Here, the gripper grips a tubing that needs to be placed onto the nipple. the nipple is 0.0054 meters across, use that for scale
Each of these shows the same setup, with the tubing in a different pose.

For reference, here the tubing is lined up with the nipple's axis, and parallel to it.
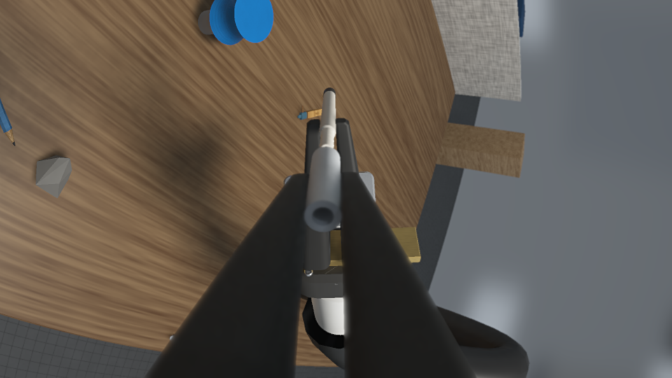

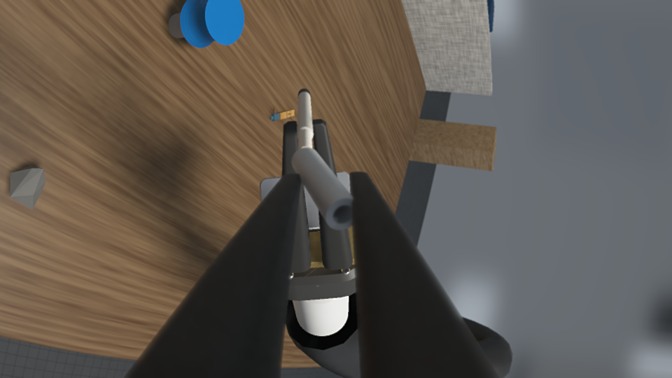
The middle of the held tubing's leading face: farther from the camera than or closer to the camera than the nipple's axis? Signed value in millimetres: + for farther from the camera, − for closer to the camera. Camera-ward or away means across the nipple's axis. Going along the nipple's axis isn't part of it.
0
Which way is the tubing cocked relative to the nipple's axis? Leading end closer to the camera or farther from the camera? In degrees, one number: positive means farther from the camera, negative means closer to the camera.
0
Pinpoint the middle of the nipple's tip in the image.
[305, 151]
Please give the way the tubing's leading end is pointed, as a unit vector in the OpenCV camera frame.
[-0.33, -0.44, 0.83]
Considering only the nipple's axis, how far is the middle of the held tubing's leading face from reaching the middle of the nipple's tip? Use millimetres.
8 mm

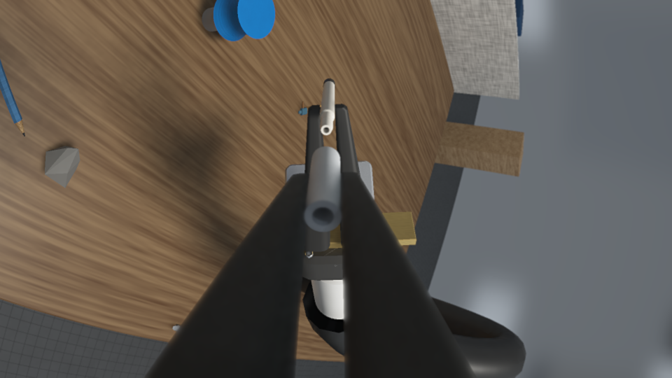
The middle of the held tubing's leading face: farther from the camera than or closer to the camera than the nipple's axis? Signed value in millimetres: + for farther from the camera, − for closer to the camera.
2
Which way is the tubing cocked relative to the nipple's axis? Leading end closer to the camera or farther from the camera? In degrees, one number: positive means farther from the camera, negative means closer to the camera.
0
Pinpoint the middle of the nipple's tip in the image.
[326, 130]
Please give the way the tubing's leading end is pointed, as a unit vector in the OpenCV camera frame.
[0.00, -0.46, 0.89]
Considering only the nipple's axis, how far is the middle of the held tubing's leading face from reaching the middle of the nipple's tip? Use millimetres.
24 mm
